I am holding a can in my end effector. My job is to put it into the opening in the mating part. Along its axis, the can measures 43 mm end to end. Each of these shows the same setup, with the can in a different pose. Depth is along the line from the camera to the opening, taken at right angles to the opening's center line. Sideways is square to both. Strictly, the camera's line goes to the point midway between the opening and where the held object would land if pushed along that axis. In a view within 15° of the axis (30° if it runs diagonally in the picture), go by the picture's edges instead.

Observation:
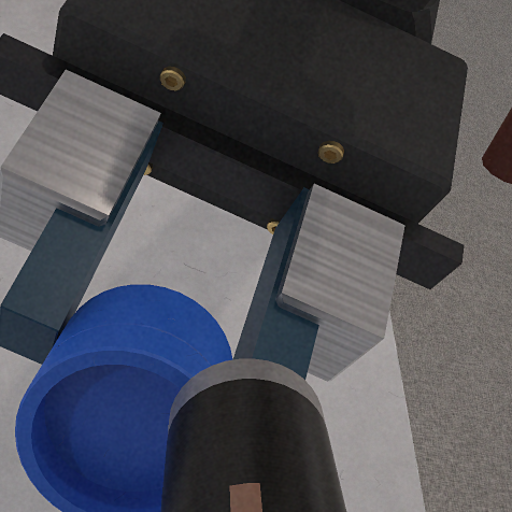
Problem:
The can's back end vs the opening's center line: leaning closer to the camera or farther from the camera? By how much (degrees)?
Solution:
farther, 4.6°
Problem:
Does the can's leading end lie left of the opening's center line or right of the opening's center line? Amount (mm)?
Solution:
right, 16 mm
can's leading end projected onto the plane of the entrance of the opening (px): [245, 409]
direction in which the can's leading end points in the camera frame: [0.01, -0.39, 0.92]

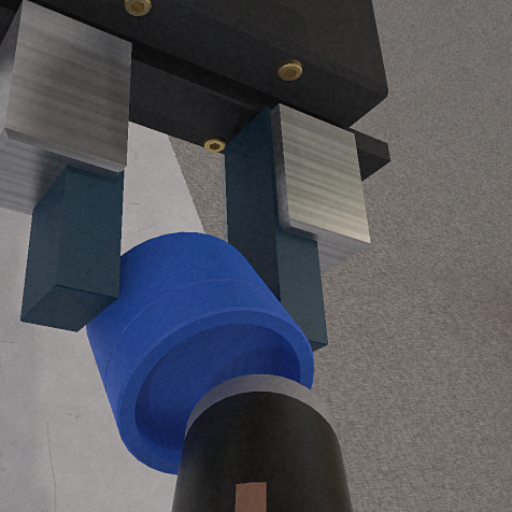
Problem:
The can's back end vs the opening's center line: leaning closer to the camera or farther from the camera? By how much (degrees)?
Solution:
closer, 19.7°
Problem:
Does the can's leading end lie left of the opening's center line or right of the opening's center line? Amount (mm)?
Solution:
right, 2 mm
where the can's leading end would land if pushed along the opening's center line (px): [238, 394]
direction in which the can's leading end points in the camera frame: [0.07, -0.31, 0.95]

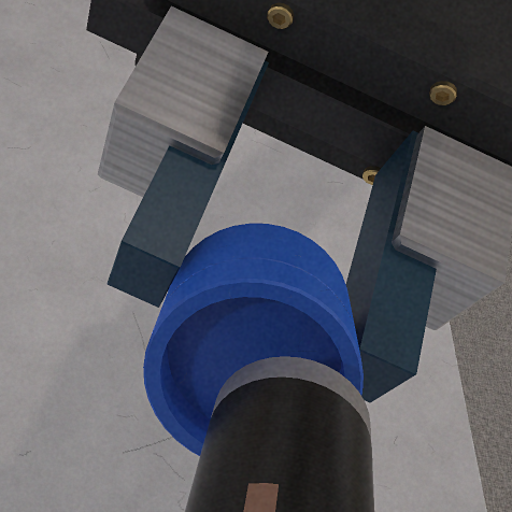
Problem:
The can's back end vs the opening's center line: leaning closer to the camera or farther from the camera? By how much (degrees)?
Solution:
farther, 4.6°
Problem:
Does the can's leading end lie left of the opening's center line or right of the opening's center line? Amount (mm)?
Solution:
right, 6 mm
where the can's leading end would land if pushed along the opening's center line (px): [291, 397]
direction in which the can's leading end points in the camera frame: [0.19, -0.41, 0.89]

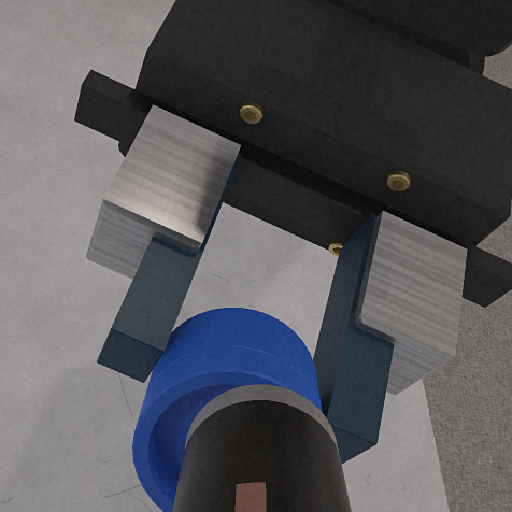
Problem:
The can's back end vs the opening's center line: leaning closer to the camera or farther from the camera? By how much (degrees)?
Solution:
closer, 3.5°
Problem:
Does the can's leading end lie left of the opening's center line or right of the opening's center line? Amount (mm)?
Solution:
right, 5 mm
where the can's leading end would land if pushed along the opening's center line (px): [260, 406]
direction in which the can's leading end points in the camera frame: [0.07, -0.25, 0.97]

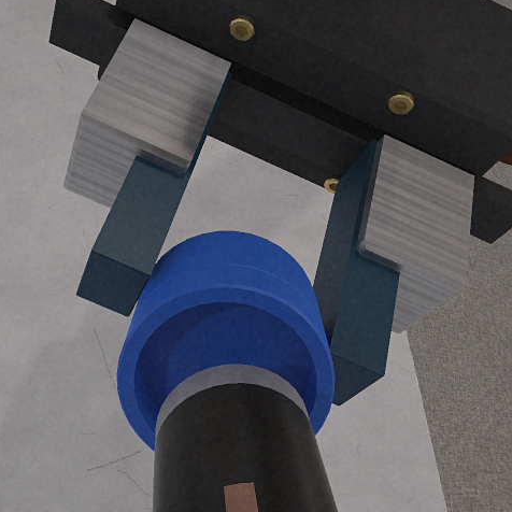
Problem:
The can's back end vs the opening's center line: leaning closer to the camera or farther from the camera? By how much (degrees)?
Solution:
farther, 2.6°
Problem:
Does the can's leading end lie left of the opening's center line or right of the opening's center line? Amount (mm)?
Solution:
right, 1 mm
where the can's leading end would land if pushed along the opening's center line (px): [231, 405]
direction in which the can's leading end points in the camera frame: [-0.04, -0.36, 0.93]
